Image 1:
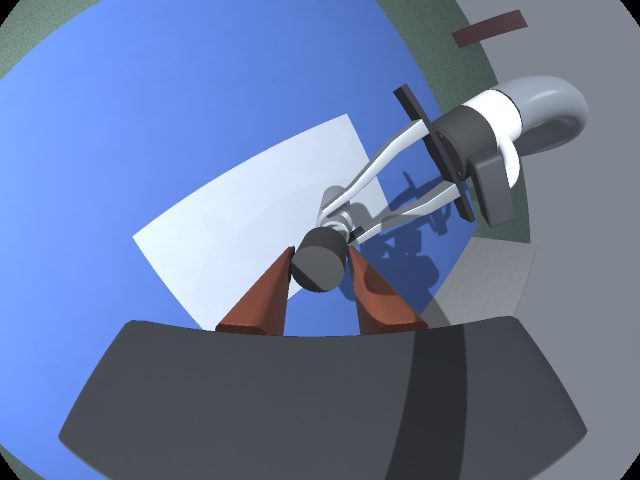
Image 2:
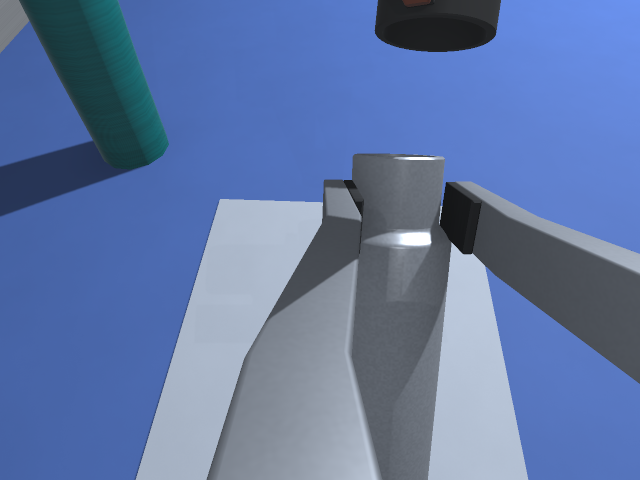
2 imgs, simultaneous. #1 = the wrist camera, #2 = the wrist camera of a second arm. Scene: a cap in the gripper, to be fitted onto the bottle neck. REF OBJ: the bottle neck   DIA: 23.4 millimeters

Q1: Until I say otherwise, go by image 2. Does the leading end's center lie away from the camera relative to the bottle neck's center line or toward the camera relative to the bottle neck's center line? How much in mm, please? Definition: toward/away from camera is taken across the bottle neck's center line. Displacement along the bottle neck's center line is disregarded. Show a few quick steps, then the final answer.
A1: Image 2: leading end at (433, 35), bottle neck at (398, 155)
Image 1: leading end at (324, 247), bottle neck at (333, 236)
Let g be the gap along the axis, d the offset away from image 2's camera, and s the offset to the right in image 2
s ≈ 6.5 mm
In image 2 it looks 29.2 mm out along the axis: 1.0 g + 0.04 d = 29.2
In image 1 it looks -5.5 mm across the axis (right is positive): -0.94 d - 0.35 s = -5.5
Solving: g = 29.1 mm, d = 3.4 mm
Answer: 3.4 mm away

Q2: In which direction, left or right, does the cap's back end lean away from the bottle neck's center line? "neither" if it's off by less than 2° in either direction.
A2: Right

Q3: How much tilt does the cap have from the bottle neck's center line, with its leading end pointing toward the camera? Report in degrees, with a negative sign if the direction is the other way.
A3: +4

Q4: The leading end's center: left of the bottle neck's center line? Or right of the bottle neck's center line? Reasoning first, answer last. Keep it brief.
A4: Leading end at (433, 35), bottle neck at (398, 155)
Gap along the axis ≈ 29.1 mm
Pushed straight on, it lands at (423, 155)
Its miss has a component of 25.5 px right
Scale that way ≈ 3.92 px/mm
Offset = 25.5 / 3.92 = 6.5 mm
Answer: Right
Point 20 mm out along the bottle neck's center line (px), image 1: (333, 248)
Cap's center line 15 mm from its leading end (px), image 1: (320, 259)
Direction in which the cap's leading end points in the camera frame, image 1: [0.17, -0.41, 0.90]
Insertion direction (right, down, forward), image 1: [0.08, -0.43, 0.90]
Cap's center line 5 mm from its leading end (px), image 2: (436, 14)
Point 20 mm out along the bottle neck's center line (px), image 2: (403, 72)
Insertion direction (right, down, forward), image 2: [-0.02, 0.97, 0.23]
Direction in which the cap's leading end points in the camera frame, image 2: [-0.09, 0.98, 0.17]
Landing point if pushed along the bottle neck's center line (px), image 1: (326, 229)
